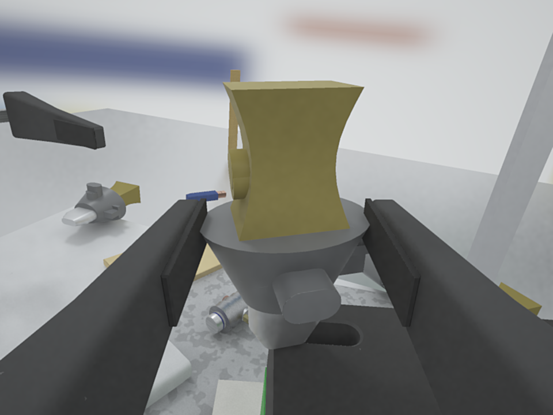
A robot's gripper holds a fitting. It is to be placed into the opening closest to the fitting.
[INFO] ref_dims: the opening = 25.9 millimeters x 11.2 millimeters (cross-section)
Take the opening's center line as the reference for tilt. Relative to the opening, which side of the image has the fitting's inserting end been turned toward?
Right
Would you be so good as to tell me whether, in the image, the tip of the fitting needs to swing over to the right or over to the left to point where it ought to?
It needs to swing 5° over to the left.
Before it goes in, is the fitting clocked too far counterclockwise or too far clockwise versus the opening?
counterclockwise
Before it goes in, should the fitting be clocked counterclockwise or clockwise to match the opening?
clockwise
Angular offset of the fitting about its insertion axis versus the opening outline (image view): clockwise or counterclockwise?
counterclockwise
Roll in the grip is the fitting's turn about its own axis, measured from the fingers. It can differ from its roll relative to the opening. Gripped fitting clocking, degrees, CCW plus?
+13°
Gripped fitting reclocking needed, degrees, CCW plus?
-13°
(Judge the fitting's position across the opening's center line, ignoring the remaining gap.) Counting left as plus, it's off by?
14.0 mm
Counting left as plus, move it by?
-14.0 mm
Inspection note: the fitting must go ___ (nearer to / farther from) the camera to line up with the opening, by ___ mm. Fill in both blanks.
Farther from, 9.5 mm
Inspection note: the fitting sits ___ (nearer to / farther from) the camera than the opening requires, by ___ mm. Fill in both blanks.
Nearer to, 9.5 mm
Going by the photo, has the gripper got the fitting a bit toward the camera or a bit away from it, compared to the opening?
A bit toward the camera, 9.5 mm.
